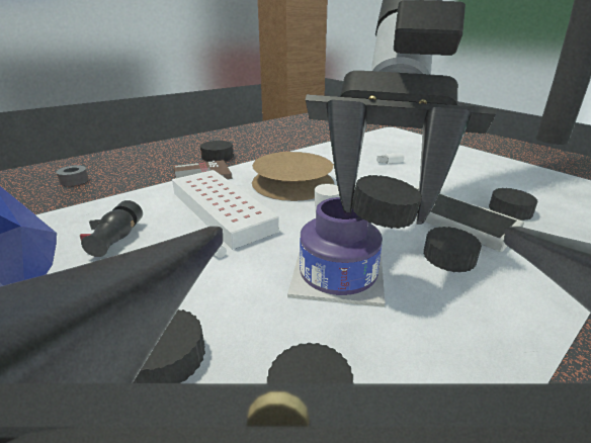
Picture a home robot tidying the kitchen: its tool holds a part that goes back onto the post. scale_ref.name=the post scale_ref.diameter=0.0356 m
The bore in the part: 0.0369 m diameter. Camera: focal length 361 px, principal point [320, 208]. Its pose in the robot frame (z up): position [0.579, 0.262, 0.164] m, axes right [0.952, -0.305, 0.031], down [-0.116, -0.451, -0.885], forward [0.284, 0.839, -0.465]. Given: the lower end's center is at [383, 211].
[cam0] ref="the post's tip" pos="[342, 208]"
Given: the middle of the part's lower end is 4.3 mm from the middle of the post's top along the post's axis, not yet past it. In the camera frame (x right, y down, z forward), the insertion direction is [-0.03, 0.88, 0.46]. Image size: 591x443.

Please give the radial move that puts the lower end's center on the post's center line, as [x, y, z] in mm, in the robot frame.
[-20.4, 17.3, 0.0]
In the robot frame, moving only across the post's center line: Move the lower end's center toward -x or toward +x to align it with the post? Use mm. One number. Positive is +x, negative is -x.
-20.4
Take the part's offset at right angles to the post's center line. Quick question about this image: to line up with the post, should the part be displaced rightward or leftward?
It should be displaced leftward.
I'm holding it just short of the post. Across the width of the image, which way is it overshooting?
To the right.
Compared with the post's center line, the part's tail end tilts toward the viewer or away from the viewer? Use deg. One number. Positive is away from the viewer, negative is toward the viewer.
0
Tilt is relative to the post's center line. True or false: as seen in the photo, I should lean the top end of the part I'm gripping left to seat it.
True
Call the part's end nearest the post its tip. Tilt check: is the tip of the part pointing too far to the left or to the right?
left
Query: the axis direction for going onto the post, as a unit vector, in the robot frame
[0.00, 0.00, -1.00]
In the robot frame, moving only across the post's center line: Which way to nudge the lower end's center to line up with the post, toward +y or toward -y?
+y
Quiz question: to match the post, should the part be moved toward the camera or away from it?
Away from it
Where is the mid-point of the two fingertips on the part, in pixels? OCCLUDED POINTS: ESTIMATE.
[383, 218]
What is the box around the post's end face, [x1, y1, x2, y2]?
[317, 197, 368, 221]
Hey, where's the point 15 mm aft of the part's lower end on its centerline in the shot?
[388, 190]
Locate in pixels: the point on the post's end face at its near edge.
[340, 221]
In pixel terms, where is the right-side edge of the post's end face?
[368, 211]
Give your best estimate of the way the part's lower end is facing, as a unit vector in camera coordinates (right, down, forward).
[-0.16, 0.87, 0.48]
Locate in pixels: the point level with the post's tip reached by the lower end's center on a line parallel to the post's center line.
[382, 217]
